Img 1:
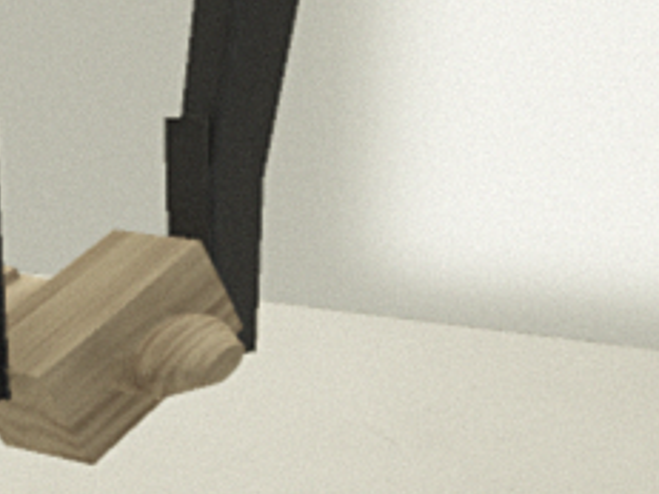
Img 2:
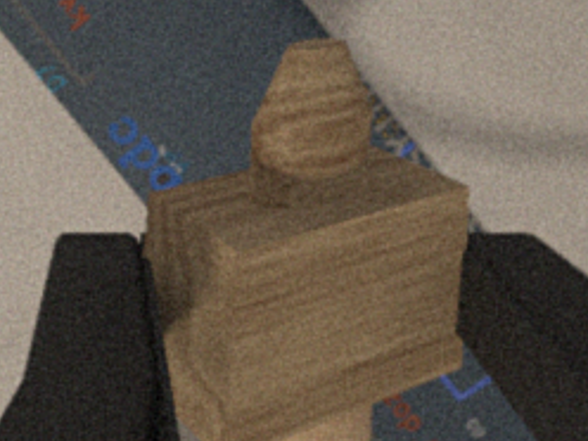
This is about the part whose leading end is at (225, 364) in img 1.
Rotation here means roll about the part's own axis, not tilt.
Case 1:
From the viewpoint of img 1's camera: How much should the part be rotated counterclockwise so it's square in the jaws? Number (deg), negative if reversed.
-29

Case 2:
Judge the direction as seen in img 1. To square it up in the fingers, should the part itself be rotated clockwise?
Yes

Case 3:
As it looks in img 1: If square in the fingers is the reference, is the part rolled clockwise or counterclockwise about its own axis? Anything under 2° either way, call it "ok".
Counterclockwise
